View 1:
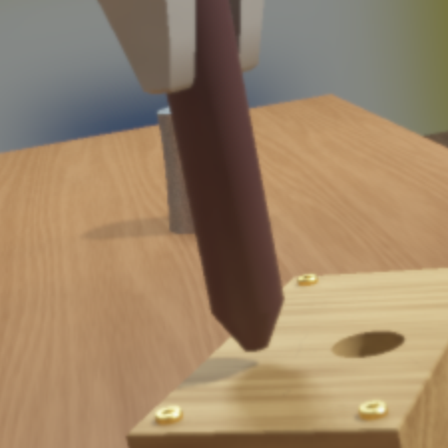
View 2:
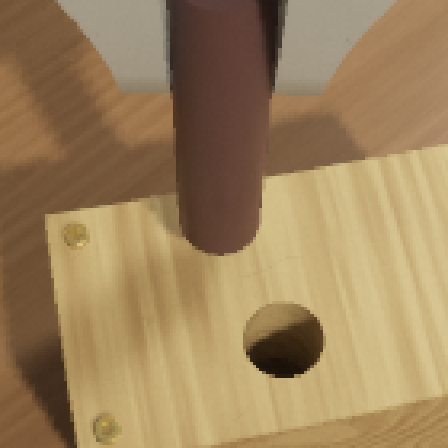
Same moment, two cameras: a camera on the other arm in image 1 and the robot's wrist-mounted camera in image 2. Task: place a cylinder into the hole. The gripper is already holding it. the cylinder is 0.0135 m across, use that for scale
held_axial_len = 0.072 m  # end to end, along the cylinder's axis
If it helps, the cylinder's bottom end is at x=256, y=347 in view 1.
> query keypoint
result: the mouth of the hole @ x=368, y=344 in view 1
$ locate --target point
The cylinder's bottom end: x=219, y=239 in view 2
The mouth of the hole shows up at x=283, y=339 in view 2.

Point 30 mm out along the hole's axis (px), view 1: x=343, y=186
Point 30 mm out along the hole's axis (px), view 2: x=293, y=271
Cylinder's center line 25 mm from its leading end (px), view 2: x=220, y=168
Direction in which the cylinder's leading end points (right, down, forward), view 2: [-0.04, 0.55, 0.83]
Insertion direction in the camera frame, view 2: [-0.03, 0.54, 0.84]
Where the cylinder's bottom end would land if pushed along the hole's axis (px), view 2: x=219, y=246
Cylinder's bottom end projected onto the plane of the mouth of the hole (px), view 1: x=259, y=362
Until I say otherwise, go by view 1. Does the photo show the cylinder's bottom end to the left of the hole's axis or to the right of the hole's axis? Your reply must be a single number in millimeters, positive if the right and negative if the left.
-20.4
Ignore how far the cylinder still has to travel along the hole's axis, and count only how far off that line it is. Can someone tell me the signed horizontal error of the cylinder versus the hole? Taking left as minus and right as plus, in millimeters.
-20.4 mm
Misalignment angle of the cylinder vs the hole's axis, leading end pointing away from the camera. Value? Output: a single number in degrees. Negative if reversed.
-1.4
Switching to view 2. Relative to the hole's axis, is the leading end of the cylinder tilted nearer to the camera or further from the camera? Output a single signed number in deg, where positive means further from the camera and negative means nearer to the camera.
-1.3
